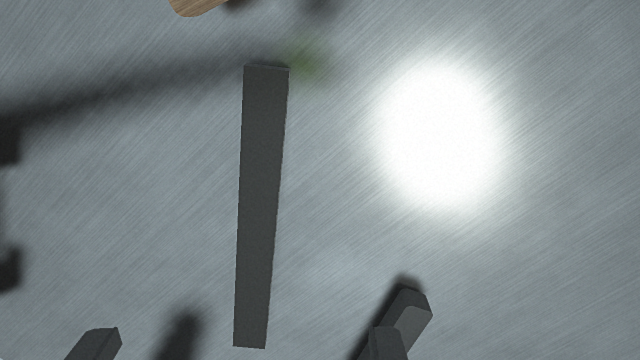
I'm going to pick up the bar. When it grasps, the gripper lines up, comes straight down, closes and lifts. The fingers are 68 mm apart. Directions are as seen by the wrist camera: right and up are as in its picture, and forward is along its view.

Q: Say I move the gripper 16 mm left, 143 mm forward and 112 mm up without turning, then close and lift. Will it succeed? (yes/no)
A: yes

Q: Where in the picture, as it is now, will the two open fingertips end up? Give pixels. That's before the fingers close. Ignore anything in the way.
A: (211, 73) and (315, 72)

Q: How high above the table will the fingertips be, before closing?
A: 7 mm

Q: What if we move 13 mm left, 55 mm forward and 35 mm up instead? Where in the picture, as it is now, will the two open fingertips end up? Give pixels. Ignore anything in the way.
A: (159, 196) and (321, 195)

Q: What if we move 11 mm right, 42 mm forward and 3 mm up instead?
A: (205, 283) and (382, 282)

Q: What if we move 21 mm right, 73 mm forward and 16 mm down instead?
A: (247, 305) and (393, 304)

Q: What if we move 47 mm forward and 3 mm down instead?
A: (182, 293) and (353, 292)

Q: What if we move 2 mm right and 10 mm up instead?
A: (128, 299) and (377, 298)
